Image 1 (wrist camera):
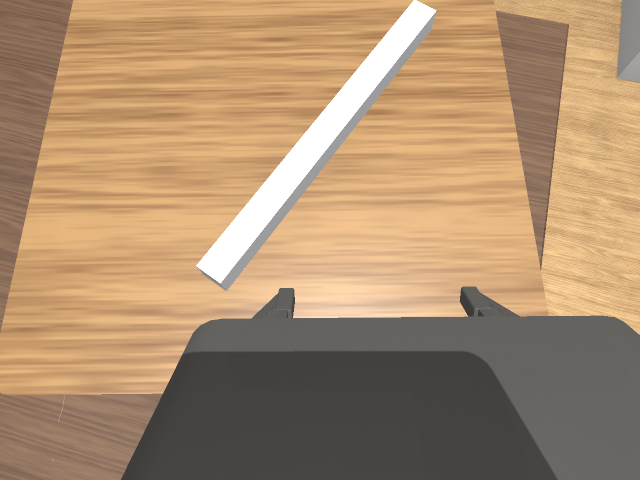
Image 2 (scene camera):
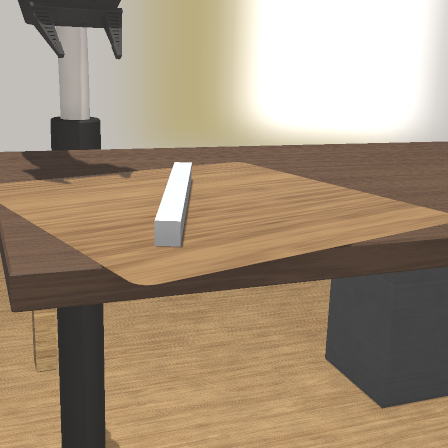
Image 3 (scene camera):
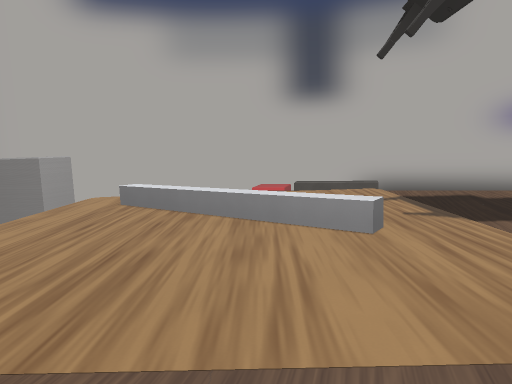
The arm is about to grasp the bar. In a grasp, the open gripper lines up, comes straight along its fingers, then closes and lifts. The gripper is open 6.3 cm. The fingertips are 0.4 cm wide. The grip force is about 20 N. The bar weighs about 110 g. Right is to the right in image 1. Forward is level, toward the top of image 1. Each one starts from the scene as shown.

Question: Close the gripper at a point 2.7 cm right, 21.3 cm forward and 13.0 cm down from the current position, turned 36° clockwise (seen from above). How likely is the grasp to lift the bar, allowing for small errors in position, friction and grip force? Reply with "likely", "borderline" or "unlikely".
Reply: likely

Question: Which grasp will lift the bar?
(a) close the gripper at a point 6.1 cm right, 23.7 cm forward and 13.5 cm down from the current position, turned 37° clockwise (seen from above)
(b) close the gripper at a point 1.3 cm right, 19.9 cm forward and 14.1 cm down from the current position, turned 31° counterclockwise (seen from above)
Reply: (a)

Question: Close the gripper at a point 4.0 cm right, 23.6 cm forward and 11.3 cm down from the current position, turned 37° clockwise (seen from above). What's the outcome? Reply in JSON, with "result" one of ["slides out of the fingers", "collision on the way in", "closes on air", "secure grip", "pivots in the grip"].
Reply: {"result": "closes on air"}

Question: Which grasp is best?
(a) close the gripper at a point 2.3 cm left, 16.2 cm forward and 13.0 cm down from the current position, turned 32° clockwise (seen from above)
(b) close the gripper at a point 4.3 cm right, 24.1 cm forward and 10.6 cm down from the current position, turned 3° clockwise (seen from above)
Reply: (a)

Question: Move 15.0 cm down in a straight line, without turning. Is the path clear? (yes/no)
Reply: no

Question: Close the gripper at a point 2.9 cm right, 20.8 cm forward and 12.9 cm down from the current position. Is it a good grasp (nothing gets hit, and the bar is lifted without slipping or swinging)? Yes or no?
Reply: No

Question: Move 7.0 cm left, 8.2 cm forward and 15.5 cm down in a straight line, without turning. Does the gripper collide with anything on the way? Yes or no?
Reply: Yes
